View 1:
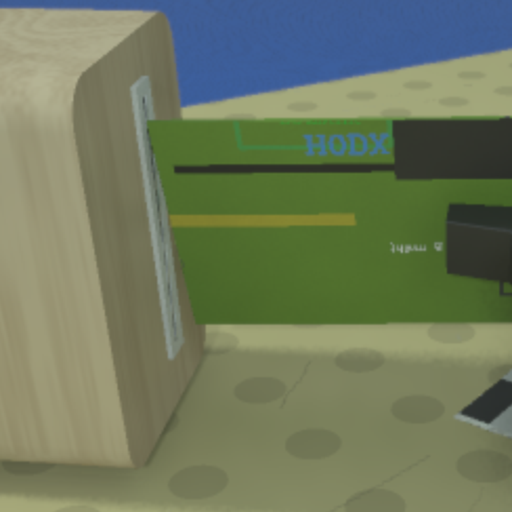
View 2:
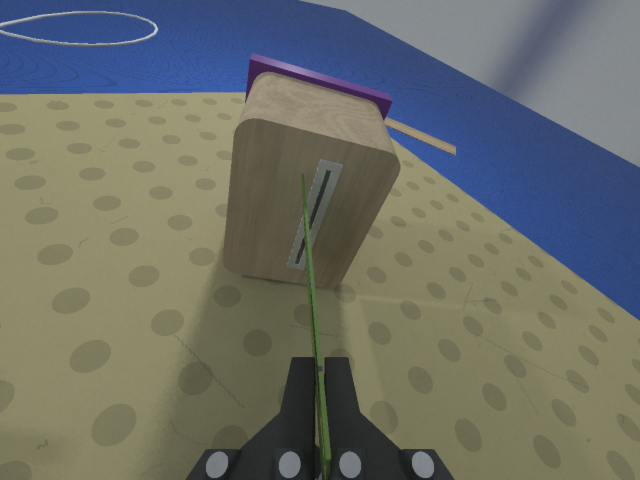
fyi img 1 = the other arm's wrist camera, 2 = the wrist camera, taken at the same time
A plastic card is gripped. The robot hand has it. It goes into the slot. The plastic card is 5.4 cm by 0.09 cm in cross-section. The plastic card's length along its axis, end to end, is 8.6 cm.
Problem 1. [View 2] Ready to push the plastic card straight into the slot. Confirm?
No. Swing the plastic card's tail end 4 degrees to the left, pivoting on its tip. Roll it 16 degrees clockwise, as seen from its tail end. Shift the plastic card 2 mm to the right and 1 mm away from the viewer. Then guide it straight in.
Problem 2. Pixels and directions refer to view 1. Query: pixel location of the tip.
[172, 230]
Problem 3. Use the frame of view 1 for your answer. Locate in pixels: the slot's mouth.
[161, 225]
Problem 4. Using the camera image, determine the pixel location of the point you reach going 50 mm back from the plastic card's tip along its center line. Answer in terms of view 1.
[405, 229]
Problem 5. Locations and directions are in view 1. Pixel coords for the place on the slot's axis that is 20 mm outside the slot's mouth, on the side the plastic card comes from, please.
[252, 229]
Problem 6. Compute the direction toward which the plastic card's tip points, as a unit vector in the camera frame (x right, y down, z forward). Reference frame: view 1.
[-1.00, 0.00, 0.05]
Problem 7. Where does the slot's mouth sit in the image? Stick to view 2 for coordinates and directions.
[310, 224]
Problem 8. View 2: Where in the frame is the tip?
[305, 228]
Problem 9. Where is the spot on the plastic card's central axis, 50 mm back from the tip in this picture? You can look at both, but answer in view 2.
[314, 337]
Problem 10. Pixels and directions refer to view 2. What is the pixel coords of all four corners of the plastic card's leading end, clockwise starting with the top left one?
[301, 176], [304, 176], [307, 267], [306, 267]
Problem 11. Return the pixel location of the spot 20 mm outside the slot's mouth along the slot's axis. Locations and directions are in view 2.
[310, 259]
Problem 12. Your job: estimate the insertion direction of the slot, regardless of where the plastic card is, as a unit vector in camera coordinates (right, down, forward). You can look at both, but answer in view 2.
[-0.02, -0.71, 0.71]
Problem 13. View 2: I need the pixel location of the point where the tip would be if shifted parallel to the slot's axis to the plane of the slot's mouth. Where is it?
[305, 223]
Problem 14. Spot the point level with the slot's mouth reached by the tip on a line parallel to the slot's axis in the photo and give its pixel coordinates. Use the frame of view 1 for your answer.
[158, 229]
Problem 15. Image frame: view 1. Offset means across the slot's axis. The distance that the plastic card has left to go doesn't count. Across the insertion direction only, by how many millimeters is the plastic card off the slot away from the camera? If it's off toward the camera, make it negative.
-2 mm
